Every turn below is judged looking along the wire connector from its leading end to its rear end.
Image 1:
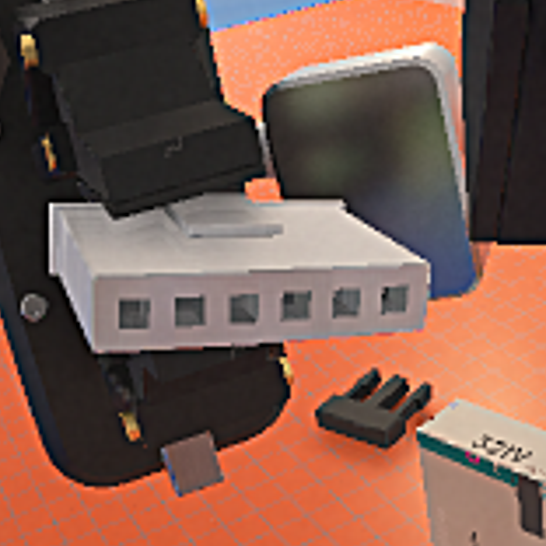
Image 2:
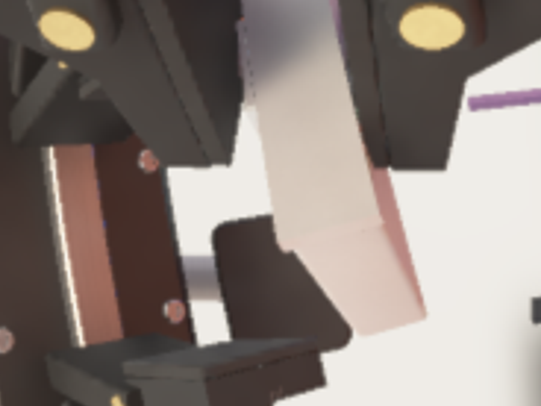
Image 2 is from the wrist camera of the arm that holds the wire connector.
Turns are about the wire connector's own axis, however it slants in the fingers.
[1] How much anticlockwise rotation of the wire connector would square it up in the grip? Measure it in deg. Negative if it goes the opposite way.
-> 15
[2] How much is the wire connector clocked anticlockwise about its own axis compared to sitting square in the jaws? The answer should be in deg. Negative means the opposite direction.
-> -15
